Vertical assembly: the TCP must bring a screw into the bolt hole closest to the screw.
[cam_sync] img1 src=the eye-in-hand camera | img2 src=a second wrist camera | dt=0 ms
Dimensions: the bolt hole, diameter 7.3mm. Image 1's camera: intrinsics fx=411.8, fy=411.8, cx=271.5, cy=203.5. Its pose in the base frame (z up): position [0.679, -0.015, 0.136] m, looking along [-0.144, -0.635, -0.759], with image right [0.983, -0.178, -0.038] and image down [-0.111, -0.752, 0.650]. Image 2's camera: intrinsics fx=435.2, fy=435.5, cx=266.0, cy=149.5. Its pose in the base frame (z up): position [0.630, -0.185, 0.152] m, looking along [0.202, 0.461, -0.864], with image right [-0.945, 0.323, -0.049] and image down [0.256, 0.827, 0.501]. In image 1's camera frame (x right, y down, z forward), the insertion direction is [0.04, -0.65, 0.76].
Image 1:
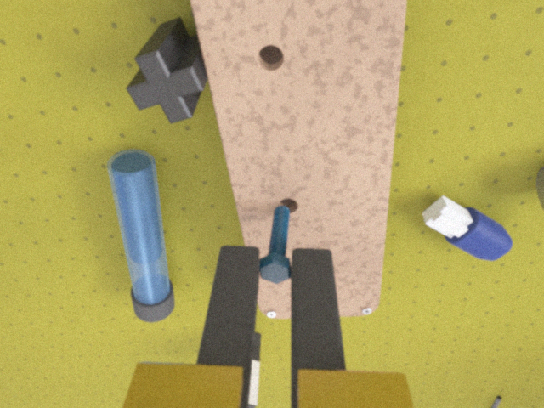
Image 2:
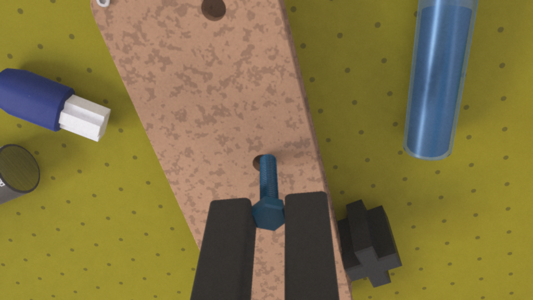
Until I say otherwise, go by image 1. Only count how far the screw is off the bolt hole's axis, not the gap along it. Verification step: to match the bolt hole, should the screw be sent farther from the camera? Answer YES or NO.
NO
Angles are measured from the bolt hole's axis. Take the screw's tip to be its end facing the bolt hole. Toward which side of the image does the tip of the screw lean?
Right
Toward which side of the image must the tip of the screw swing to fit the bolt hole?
Left
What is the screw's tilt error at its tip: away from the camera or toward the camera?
The tip is off by 2.5° away from the camera.
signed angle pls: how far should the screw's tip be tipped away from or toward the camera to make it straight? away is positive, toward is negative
-2.5°
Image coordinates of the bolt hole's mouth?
[288, 206]
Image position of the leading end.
[282, 211]
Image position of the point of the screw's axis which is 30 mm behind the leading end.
[274, 273]
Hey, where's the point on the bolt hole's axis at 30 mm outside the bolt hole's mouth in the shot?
[287, 270]
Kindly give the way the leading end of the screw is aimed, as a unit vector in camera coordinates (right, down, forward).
[0.09, -0.61, 0.78]
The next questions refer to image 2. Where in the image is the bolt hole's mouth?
[262, 163]
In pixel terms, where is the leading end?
[268, 160]
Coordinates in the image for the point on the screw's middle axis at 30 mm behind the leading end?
[269, 218]
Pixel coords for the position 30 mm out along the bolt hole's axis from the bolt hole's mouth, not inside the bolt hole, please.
[257, 218]
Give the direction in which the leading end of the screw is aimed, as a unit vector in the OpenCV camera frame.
[-0.01, -0.53, 0.85]
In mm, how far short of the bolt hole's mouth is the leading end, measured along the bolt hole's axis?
1.2 mm
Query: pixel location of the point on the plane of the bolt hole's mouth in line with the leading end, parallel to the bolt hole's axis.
[268, 158]
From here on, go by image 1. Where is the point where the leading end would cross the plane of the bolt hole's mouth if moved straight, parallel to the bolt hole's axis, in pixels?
[282, 209]
